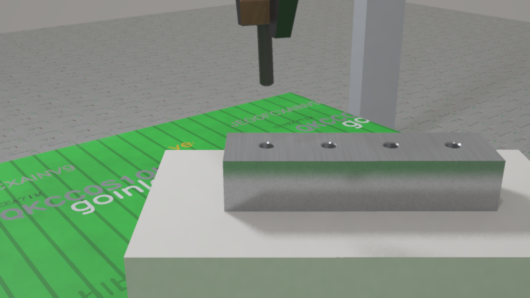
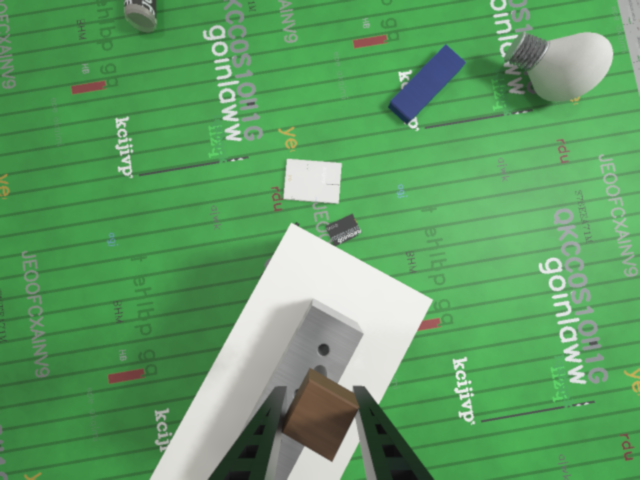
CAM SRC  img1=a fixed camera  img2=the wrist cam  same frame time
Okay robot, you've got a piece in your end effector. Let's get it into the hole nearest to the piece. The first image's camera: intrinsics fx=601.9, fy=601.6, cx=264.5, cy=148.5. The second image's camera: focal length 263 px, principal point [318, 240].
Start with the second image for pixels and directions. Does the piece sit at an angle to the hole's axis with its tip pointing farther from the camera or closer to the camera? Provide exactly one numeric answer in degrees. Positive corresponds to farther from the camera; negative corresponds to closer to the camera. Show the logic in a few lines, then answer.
Tip at [319, 371]
30 mm back along its center line: [320, 409]
If it were straight, that would be at [320, 414]
The difference has a component of 4.7 px closer to the camera
At about 3.27 px/mm, that's 4.7 / 3.27 = 1.4 mm
Its rear end leans asin(1.4 / 30) = 3° that way, so its tip points farther from the camera
So: 3
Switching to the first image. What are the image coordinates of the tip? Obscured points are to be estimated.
[266, 84]
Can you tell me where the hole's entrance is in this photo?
[266, 145]
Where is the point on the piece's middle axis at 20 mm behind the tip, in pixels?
[264, 36]
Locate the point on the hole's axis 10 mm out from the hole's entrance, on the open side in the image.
[266, 123]
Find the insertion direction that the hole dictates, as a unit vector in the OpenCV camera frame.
[0.00, 0.92, 0.39]
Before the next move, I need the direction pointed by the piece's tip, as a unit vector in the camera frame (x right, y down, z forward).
[0.04, 0.91, 0.41]
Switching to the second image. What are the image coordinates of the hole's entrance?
[323, 350]
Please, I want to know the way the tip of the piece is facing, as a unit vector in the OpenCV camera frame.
[0.00, 0.10, 1.00]
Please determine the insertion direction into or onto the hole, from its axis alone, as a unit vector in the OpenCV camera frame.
[0.00, 0.05, 1.00]
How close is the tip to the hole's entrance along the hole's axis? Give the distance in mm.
27.8 mm
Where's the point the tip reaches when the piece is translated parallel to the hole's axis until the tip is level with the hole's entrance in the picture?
[319, 348]
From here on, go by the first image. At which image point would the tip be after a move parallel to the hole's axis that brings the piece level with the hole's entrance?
[266, 147]
